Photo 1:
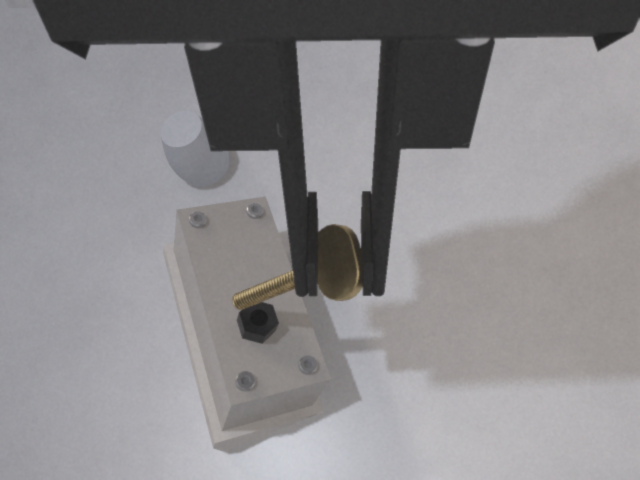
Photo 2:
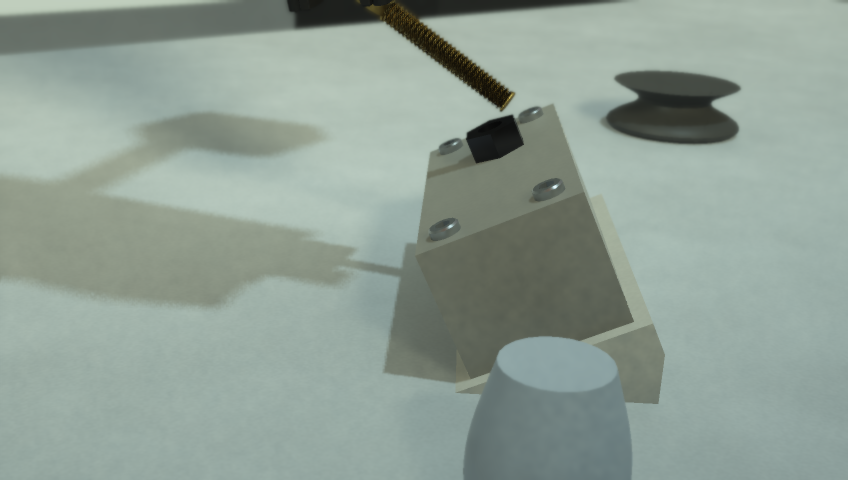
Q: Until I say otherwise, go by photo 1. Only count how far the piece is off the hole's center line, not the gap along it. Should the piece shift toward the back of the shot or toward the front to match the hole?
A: Toward the front
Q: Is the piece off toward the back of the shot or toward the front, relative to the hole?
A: Toward the back
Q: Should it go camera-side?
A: Yes.
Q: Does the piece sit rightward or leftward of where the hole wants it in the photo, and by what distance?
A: Leftward, 7 mm
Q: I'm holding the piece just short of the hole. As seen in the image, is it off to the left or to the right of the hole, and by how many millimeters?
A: To the left, 7 mm
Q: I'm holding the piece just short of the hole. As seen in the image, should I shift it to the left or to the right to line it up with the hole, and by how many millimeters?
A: To the right, 7 mm
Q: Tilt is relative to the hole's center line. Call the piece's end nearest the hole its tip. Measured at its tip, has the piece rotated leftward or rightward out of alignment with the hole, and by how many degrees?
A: Leftward, 34°
